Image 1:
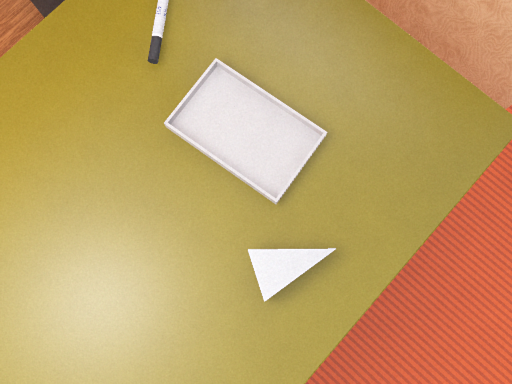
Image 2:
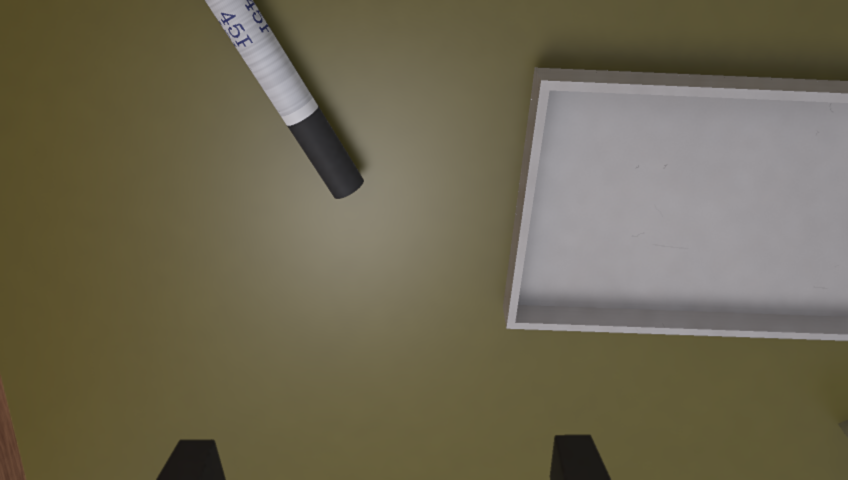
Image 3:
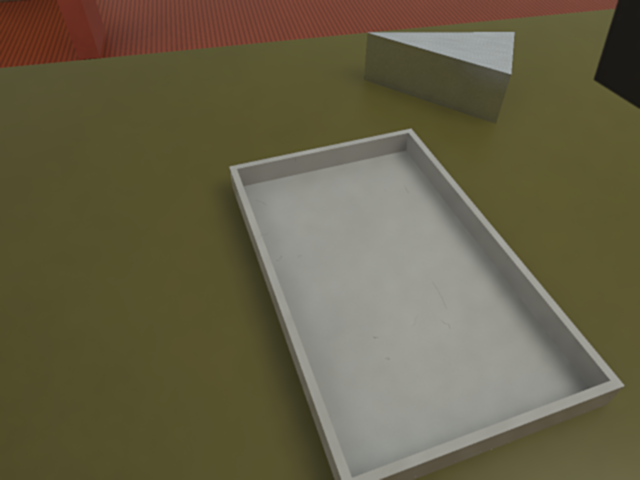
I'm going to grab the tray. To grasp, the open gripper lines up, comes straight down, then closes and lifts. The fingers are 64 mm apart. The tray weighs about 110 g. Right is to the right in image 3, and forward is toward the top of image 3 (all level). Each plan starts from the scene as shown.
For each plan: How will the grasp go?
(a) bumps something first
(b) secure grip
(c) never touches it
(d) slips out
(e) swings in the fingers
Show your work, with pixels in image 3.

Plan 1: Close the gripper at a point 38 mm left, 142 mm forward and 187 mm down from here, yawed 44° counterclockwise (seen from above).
Open fingertips: [286, 280] and [398, 319]
Their height above the table: 4 mm
Way in: a finger hits the tray at [271, 262].
Answer: a

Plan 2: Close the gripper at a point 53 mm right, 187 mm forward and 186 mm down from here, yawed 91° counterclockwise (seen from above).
Open fingertips: [447, 253] and [535, 221]
Their height above the table: 5 mm
Way in: clear.
The fingers overlap it by 13 mm from their tips.
Width at the pads: 4 mm
Once gripped, the pads press on it about 5° from head-on.
Weight: about 110 g
Center of mass: [386, 271], 63 mm horizontally from the middle of where it's gripped
The pads can hold that.
Answer: b

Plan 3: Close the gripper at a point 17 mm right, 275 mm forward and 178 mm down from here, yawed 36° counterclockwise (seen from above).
Open fingertips: [373, 125] and [458, 153]
Their height above the table: 13 mm
Way in: clear.
The fingers overlap it by 6 mm from their tips.
They meet a corner or a slope.
That's too steep for friction to hold.
Answer: d
